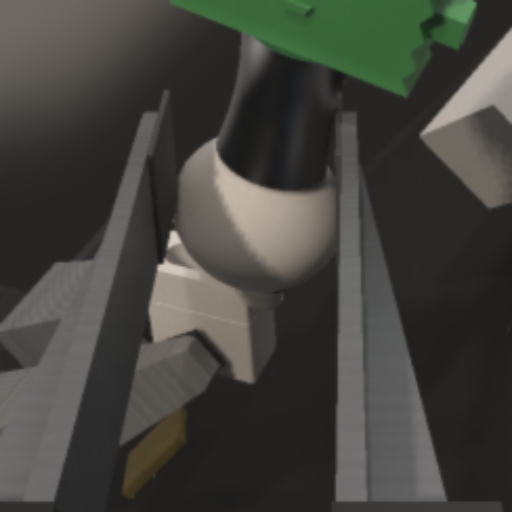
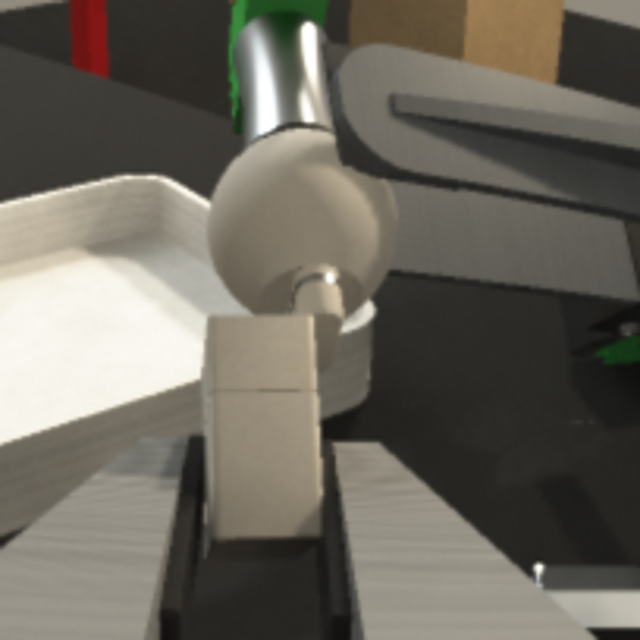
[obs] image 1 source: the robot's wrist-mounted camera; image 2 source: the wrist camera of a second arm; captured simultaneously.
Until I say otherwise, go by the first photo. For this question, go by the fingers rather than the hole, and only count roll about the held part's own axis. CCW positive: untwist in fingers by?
+20°

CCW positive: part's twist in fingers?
-20°

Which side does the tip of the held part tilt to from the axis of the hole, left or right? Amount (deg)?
13° left

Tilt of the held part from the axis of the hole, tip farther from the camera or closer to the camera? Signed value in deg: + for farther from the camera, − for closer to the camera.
6

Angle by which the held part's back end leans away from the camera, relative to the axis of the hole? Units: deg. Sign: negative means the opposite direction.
-6

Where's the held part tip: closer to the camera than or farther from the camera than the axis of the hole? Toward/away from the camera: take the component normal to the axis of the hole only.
Closer

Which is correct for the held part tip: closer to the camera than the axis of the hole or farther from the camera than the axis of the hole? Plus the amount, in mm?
13.7 mm closer

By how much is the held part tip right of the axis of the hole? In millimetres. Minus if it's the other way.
5.5

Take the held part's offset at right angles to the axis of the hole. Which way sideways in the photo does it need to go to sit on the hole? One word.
left

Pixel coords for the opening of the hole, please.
(206, 259)

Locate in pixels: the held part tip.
(239, 289)

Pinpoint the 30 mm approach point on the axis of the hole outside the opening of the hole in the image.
(191, 128)

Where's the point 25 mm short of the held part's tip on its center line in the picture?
(264, 185)

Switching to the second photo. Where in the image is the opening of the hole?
(252, 346)

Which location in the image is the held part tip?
(316, 345)

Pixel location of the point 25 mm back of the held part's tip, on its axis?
(298, 199)

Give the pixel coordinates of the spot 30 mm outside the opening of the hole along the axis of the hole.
(244, 124)

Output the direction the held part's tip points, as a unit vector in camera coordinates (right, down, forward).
[0.07, 0.87, -0.48]

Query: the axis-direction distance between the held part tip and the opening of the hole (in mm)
3.8

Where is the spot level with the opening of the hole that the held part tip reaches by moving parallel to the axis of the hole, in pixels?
(318, 373)

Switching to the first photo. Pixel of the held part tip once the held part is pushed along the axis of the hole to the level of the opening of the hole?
(241, 305)
